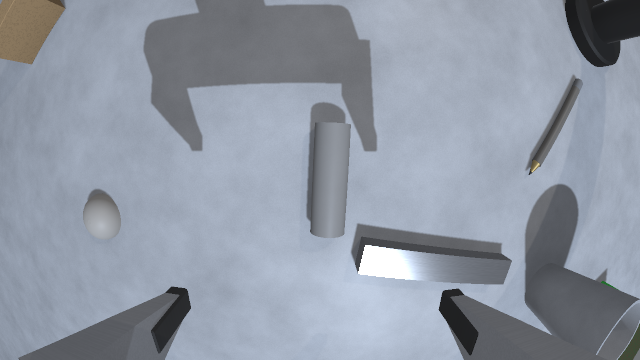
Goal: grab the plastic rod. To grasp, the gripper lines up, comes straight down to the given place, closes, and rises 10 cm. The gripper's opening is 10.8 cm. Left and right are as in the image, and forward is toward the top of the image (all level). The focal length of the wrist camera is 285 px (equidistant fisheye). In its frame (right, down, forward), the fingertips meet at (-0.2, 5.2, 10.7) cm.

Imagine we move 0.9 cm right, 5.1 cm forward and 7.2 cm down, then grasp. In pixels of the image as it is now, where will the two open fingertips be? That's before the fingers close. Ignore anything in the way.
(241, 163) and (414, 165)

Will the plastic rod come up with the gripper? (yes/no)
no

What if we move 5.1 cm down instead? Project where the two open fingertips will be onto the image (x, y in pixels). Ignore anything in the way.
(223, 254) and (407, 256)

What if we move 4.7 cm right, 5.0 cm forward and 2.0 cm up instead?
(289, 196) and (570, 194)

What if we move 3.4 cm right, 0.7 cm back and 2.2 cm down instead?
(274, 292) and (478, 282)
